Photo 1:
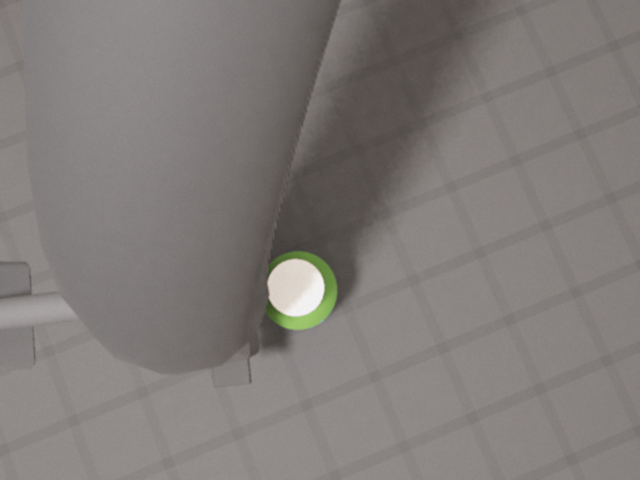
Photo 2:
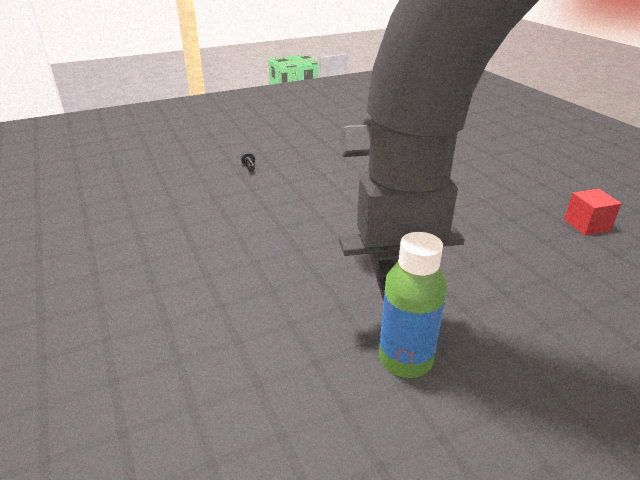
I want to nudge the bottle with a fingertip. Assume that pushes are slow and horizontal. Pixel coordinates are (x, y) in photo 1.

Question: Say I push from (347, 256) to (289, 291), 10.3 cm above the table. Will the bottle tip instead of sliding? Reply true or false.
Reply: true
